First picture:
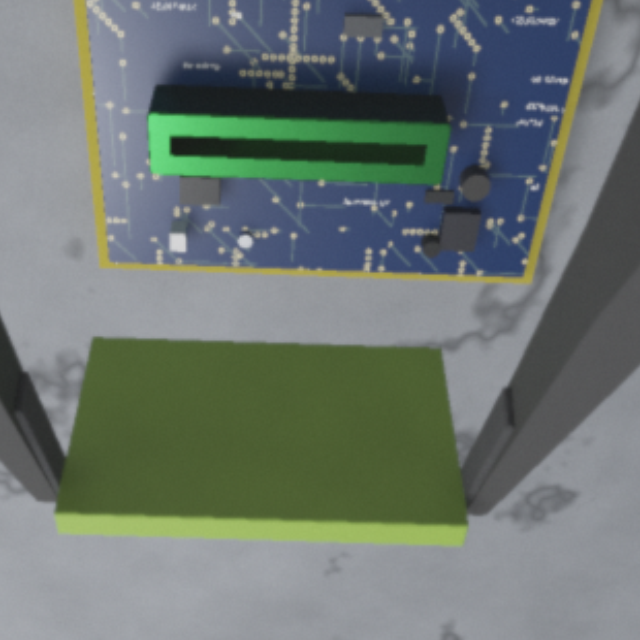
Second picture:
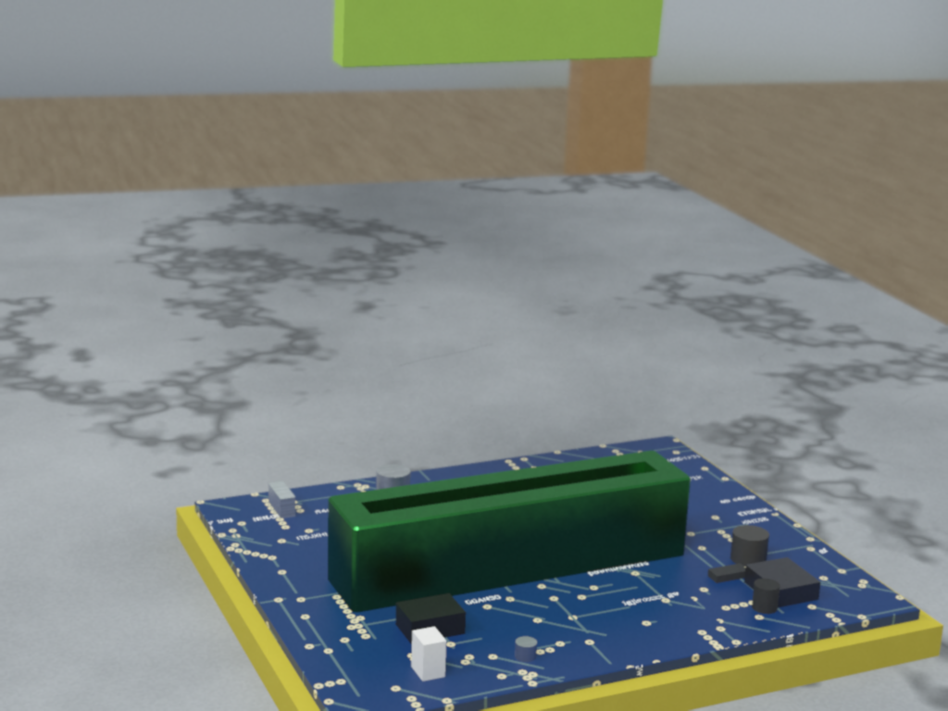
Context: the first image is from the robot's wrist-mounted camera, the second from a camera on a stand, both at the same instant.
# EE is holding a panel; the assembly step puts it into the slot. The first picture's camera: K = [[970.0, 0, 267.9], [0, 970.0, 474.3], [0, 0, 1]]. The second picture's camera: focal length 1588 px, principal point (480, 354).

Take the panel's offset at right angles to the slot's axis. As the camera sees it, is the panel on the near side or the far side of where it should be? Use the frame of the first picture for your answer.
the near side
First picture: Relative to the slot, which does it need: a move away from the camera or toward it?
away
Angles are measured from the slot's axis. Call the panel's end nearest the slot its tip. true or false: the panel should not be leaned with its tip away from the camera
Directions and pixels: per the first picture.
false
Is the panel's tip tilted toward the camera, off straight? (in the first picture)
Yes.
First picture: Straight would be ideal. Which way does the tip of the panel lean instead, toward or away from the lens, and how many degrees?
Toward the lens, 4.4°
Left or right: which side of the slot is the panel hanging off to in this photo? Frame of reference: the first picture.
left
